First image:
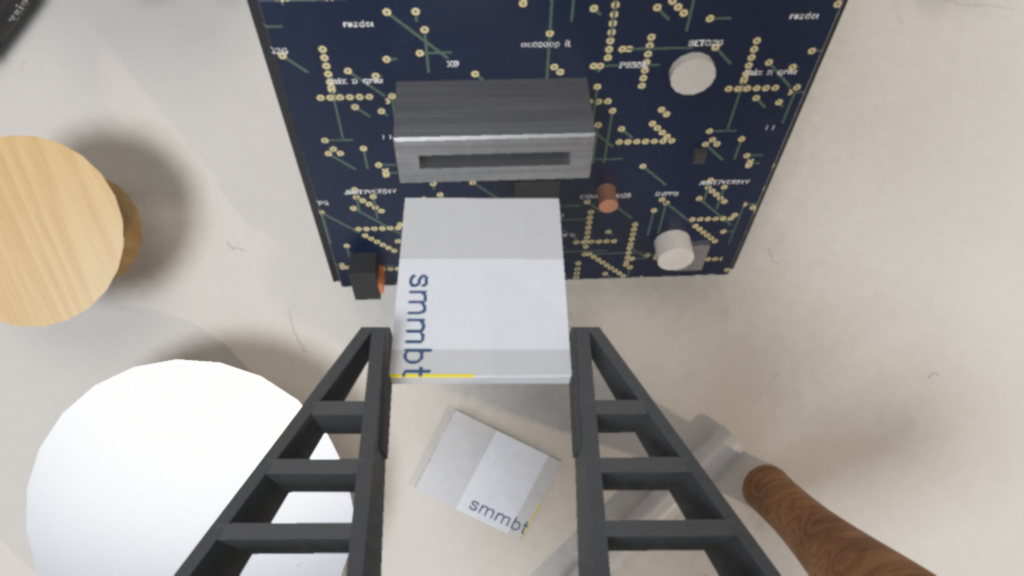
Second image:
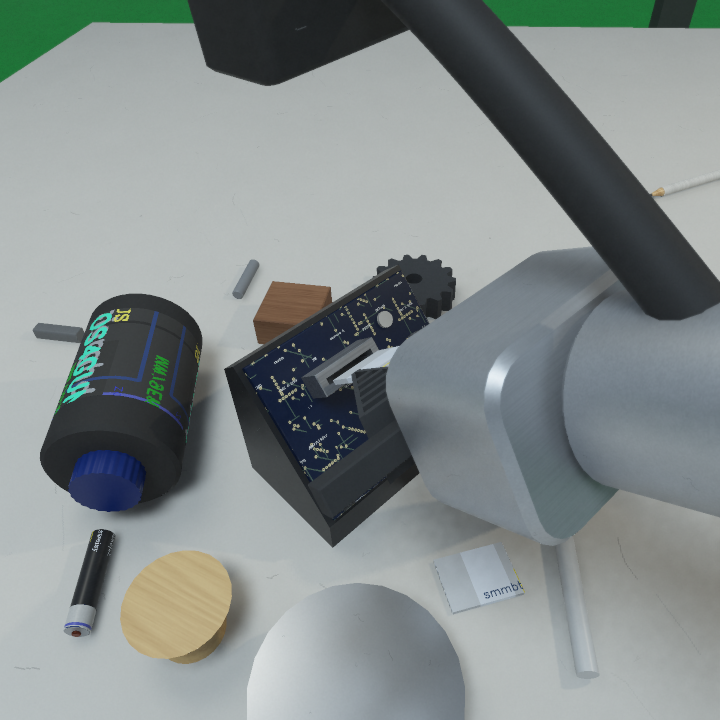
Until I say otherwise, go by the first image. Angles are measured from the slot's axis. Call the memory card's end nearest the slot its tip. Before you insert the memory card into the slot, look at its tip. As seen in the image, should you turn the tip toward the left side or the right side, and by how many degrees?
The left side, 2 degrees
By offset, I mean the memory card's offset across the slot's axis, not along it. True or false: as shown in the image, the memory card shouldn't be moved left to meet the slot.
True
